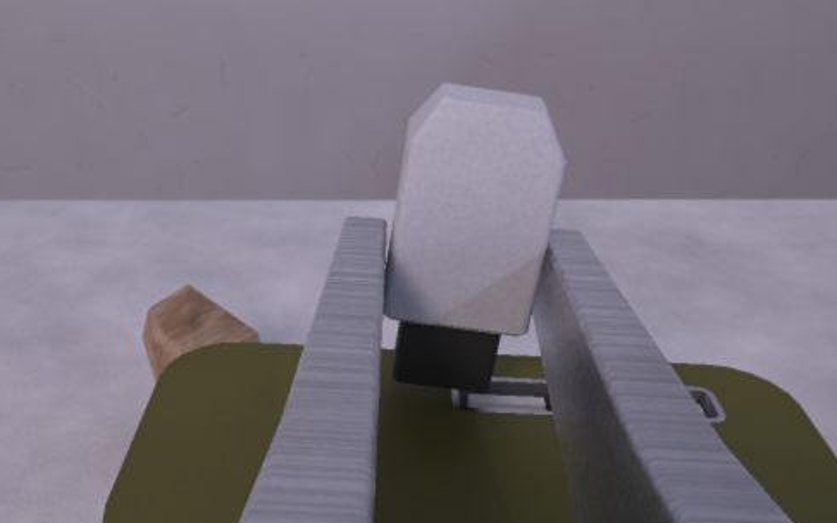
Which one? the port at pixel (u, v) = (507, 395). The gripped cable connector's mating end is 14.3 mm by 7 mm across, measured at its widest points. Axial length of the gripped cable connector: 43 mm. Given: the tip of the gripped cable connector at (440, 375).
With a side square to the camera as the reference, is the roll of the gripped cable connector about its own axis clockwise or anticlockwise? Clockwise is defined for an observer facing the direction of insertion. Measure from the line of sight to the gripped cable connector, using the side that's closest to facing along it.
Anticlockwise
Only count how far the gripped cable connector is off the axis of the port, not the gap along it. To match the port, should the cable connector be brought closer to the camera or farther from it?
Farther
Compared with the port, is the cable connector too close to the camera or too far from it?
Too close
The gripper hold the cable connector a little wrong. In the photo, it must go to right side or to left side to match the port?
Right side
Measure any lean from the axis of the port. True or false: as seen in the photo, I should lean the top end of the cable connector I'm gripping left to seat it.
True
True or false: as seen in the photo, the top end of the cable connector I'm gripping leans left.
False
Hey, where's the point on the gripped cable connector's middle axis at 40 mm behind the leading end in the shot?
(489, 119)
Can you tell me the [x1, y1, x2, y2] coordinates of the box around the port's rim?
[456, 379, 559, 411]
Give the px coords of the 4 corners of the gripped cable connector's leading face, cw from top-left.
(392, 356), (486, 368), (489, 395), (391, 382)
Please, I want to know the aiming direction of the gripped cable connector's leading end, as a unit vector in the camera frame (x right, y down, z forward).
[-0.15, 0.92, 0.36]
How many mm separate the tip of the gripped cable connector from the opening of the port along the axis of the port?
3 mm
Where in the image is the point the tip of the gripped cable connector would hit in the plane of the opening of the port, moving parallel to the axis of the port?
(438, 393)
